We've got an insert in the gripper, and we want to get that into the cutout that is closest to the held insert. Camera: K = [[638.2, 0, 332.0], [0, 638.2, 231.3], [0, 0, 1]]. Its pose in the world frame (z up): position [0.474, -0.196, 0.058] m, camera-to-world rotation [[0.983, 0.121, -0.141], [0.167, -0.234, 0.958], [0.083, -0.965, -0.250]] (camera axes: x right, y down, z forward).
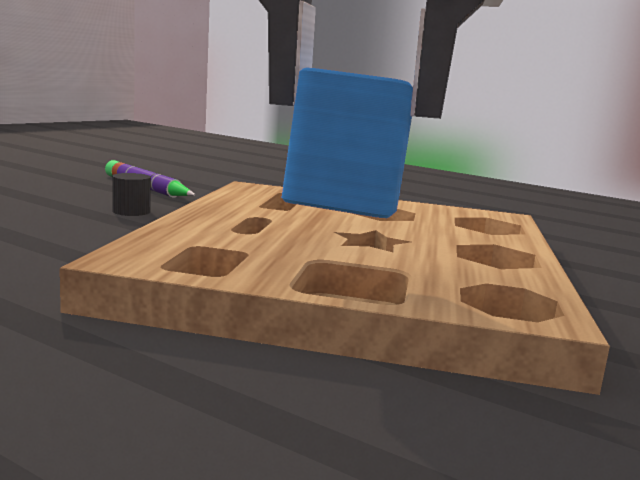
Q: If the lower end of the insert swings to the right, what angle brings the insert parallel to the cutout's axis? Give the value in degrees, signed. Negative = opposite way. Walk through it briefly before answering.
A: Lower end at (341, 207)
30 mm back along its center line: (354, 123)
If it were straight, that would be at (348, 123)
The difference has a component of 5.2 px to the right
At about 2.86 px/mm, that's 5.2 / 2.86 = 1.8 mm
Its top leans asin(1.8 / 30) = 3° that way, so its lower end points to the left
So: 3
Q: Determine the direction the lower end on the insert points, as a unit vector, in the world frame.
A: [-0.04, -0.15, -0.99]
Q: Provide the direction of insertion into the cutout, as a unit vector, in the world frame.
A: [0.00, 0.00, -1.00]
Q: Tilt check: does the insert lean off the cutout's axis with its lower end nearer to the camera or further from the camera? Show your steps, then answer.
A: If it were straight, the insert would be seen about 78° from end-on
It's seen about 86° from end-on
Its top leans 86 - 78 = 8° further from the camera, so its lower end points nearer to the camera
So: nearer
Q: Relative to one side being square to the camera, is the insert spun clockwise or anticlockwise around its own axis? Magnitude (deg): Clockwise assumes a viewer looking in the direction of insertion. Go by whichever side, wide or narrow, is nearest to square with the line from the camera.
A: 8° clockwise
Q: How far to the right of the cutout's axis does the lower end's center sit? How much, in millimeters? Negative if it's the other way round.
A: -6.7
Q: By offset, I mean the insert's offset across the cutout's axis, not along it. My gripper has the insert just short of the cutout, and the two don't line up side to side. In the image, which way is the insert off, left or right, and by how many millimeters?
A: Left, 6.7 mm
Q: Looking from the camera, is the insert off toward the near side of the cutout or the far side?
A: Far side
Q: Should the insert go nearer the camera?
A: Yes
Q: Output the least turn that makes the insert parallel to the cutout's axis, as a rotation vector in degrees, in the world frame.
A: [8, -2, 0]
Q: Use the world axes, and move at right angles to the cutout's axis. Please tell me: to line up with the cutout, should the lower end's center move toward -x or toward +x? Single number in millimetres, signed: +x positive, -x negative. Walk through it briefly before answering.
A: Move to the right ≈ 6.7 mm, along [0.99, 0.12, 0.00]
Move further from the camera ≈ -2.5 mm, along [-0.12, 0.99, 0.00]
x: 6.7 × 0.99 + -2.5 × -0.12 = 6.9 mm
So: 6.9
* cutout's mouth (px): (353, 280)
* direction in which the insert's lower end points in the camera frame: [-0.15, 0.98, 0.11]
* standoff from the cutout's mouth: 26.1 mm
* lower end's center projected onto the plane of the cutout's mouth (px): (335, 276)
